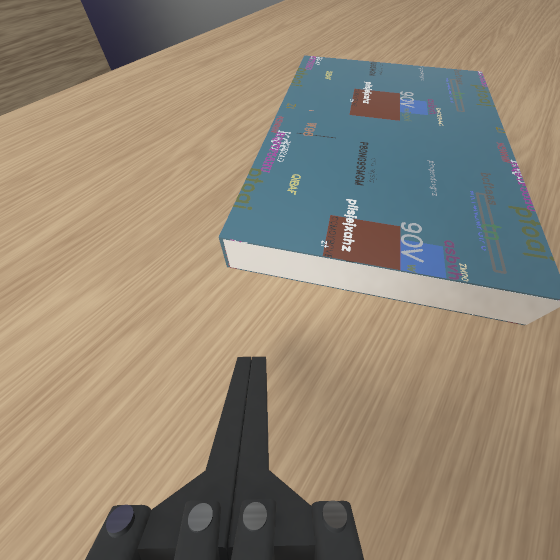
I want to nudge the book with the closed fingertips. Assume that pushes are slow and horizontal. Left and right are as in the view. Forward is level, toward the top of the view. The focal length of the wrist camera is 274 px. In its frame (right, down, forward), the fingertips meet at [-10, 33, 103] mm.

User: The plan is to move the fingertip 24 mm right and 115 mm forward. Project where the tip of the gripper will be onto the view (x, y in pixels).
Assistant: [302, 174]

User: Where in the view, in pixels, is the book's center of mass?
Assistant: [380, 149]

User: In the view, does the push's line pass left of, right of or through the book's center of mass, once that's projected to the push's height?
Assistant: Left of it

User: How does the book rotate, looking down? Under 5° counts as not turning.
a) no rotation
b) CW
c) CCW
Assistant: b
